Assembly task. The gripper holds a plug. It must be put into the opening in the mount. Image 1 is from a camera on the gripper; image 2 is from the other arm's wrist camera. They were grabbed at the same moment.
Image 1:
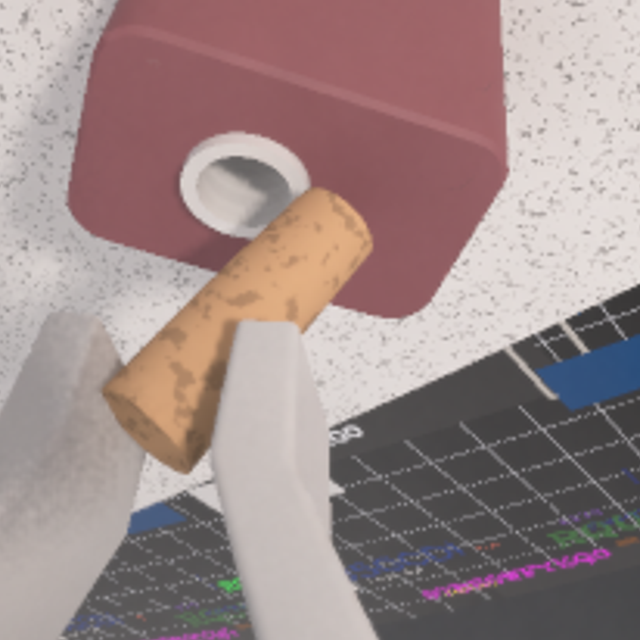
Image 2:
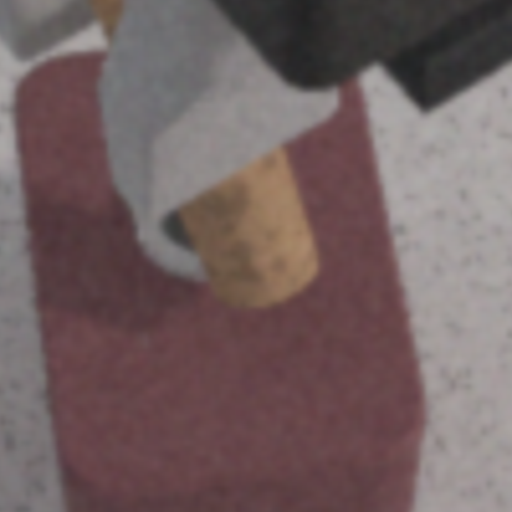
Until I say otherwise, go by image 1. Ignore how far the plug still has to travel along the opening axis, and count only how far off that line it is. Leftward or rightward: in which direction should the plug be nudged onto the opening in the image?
Leftward
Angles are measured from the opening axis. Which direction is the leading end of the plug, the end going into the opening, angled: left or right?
right
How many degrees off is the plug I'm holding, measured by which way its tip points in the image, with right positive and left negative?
30°
